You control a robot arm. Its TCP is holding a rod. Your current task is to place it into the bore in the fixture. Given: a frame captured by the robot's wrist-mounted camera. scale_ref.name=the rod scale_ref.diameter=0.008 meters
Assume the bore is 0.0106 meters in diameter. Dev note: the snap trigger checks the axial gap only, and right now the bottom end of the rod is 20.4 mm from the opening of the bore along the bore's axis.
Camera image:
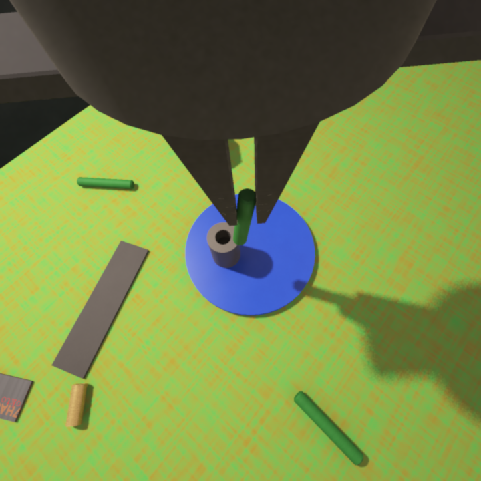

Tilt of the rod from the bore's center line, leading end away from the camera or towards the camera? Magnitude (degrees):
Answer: Away, 1 degree
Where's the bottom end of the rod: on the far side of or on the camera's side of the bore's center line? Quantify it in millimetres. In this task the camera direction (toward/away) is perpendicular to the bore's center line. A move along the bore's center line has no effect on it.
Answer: Camera's side, 12 mm
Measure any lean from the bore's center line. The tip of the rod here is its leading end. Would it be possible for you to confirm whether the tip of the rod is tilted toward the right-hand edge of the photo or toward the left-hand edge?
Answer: It is tilted toward the left-hand edge.
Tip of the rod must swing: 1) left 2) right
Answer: 2
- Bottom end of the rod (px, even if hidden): [239, 239]
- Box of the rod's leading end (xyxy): [234, 234, 245, 244]
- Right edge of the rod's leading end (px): [244, 239]
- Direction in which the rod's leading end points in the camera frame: [-0.07, 0.38, 0.92]
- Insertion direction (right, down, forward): [0.02, 0.38, 0.92]
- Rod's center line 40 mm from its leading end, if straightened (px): [237, 205]
